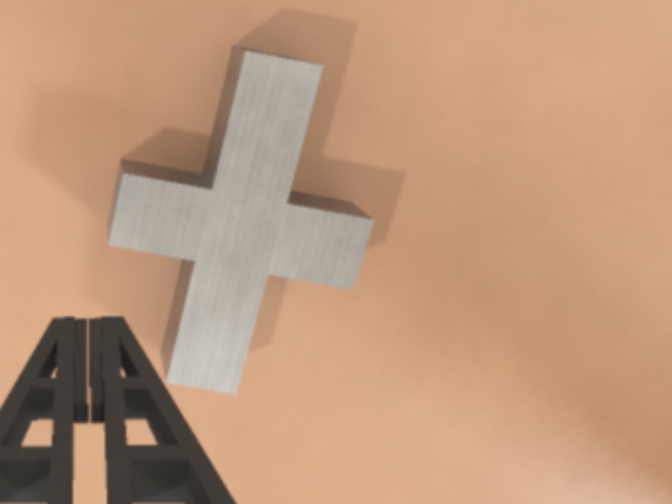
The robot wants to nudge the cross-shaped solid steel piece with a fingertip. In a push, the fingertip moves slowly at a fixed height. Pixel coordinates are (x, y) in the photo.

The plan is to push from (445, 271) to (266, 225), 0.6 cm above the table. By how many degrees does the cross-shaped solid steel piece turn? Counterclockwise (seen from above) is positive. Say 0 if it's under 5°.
0
